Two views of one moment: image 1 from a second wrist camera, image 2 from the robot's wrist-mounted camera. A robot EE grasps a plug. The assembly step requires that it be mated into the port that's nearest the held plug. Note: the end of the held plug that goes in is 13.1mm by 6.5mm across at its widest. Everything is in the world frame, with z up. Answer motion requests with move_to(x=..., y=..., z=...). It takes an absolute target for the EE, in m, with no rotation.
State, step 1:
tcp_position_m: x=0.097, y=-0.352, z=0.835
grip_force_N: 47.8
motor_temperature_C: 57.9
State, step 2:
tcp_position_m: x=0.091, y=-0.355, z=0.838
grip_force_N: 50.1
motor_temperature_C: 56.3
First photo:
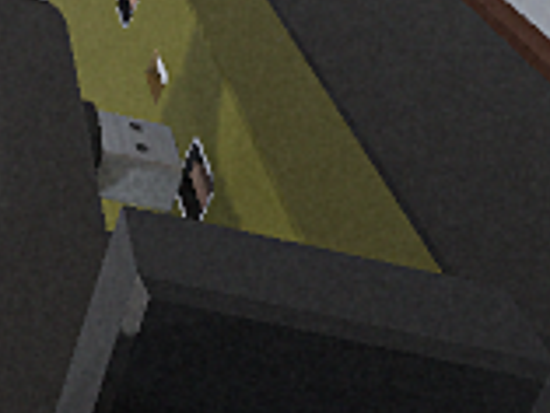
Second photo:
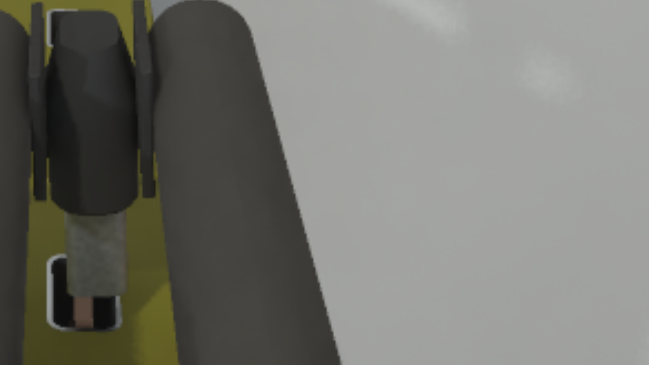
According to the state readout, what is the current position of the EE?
x=0.091, y=-0.355, z=0.838
